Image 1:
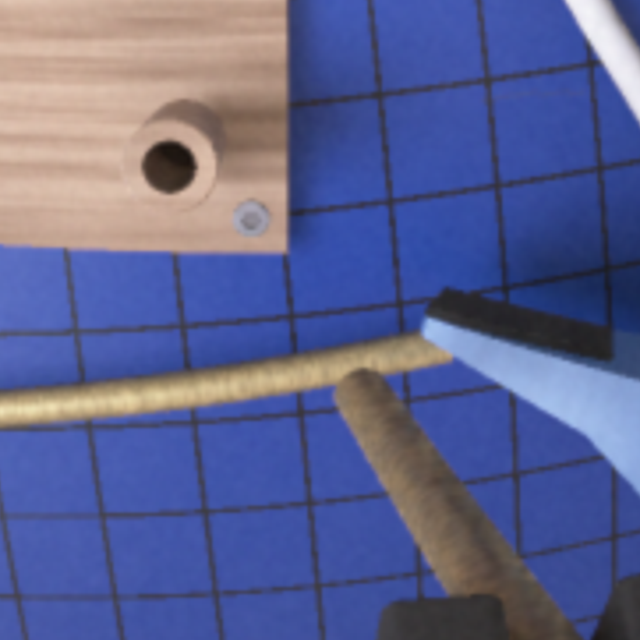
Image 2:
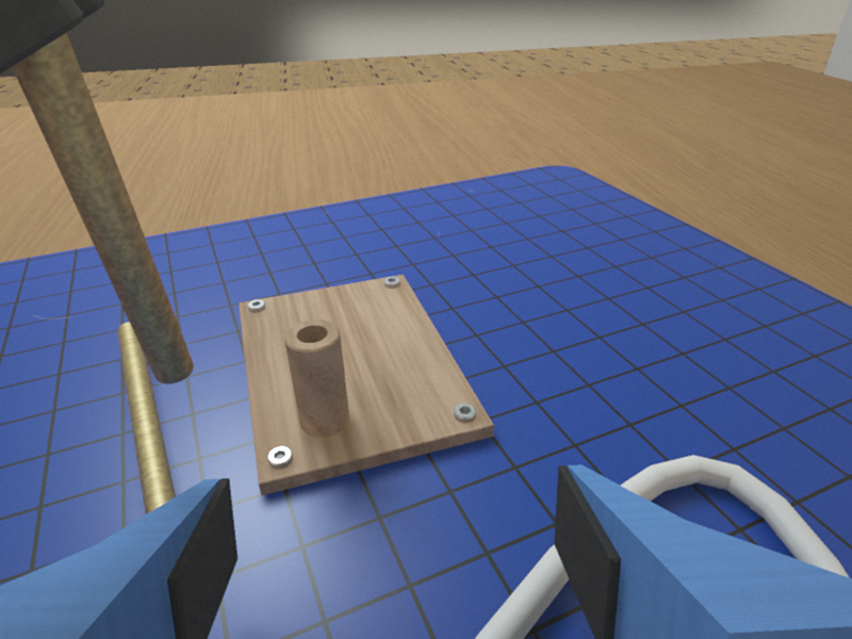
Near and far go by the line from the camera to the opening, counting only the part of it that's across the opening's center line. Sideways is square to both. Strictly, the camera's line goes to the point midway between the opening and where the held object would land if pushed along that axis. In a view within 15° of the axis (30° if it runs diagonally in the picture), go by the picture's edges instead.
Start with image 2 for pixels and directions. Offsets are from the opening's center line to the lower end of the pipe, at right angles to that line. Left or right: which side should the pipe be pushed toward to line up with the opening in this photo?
right

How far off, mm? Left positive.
26 mm

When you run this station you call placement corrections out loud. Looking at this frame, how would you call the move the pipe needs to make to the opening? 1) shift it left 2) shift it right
2

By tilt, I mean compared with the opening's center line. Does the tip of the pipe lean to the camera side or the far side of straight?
It leans to the far side, by 8°.

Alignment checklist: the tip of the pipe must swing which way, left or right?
left

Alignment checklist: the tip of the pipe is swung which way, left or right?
right

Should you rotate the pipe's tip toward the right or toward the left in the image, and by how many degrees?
Toward the left, 2°

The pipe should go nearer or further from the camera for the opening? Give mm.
Further, 22 mm.

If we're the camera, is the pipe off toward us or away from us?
toward us

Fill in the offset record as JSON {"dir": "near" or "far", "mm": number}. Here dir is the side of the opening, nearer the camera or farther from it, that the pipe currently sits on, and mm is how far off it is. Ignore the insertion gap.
{"dir": "near", "mm": 22}
